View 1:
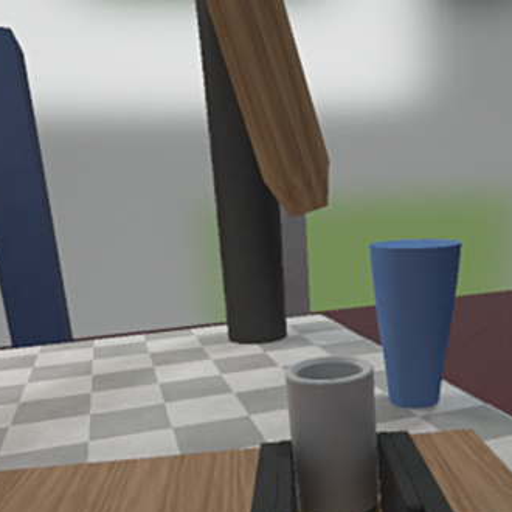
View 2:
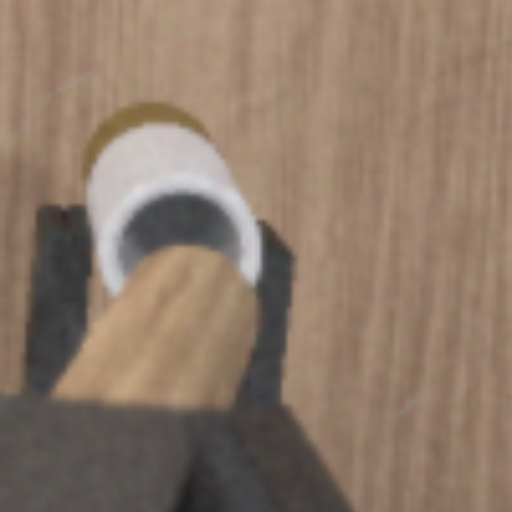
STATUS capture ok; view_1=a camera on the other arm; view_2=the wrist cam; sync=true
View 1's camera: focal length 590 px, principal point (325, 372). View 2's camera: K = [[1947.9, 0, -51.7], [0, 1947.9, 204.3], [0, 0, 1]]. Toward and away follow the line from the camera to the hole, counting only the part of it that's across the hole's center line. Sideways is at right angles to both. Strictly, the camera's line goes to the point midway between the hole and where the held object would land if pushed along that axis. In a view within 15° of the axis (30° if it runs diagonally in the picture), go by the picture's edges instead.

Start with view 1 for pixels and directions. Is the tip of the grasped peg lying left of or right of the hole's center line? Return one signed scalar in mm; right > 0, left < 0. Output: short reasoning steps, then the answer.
Tip at (309, 211), hole at (328, 367)
Gap along the axis ≈ 30.0 mm
Pushed straight in, it lands at (320, 362)
Its miss has a component of 8.3 px left
Scale that way ≈ 4.96 px/mm
Offset = 8.3 / 4.96 = 1.7 mm
Answer: -1.7

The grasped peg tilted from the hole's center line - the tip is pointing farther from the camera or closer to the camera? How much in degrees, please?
Farther, 1°

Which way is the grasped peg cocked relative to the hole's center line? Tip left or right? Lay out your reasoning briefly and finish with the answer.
Tip at (309, 211)
30 mm back along its center line: (257, 40)
If it were straight, that would be at (295, 33)
The difference has a component of 39.0 px left
At about 5.74 px/mm, that's 39.0 / 5.74 = 6.8 mm
Its back end leans asin(6.8 / 30) = 13° that way, so its tip points right
Answer: Right

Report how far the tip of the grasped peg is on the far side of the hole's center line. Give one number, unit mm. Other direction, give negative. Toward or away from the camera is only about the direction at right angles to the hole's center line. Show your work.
View 1: tip at (309, 211), hole at (328, 367)
View 2: tip at (199, 291), hole at (181, 254)
Let g be the gap along the axis, d the offset away from view 1's camera, and s the offset to the right in view 1
s ≈ -1.7 mm
In view 1 it looks 29.9 mm out along the axis: 0.96 g + 0.3 d = 29.9
In view 2 it looks 3.8 mm out along the axis: 0.27 g - 0.86 d + 0.43 s = 3.8
Solving: g = 29.9 mm, d = 4.1 mm
Answer: 4.1
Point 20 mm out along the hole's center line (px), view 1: (321, 266)
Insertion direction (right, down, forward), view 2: [0.02, -0.23, 0.97]
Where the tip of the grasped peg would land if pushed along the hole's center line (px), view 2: (171, 215)
